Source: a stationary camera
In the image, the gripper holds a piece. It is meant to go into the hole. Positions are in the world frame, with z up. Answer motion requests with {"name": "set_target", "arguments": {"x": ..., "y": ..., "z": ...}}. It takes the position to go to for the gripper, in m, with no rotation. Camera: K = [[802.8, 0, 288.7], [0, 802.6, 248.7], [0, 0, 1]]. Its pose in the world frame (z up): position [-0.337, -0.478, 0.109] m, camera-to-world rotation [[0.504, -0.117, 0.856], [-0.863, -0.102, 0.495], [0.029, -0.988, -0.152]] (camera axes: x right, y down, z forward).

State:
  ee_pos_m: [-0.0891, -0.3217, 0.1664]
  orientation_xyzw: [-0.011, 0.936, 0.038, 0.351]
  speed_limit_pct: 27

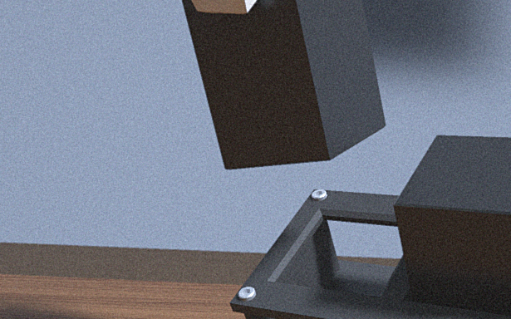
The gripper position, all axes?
[-0.0891, -0.3217, 0.1664]

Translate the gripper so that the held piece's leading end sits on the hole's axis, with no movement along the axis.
{"name": "set_target", "arguments": {"x": -0.0864, "y": -0.3260, "z": 0.1681}}
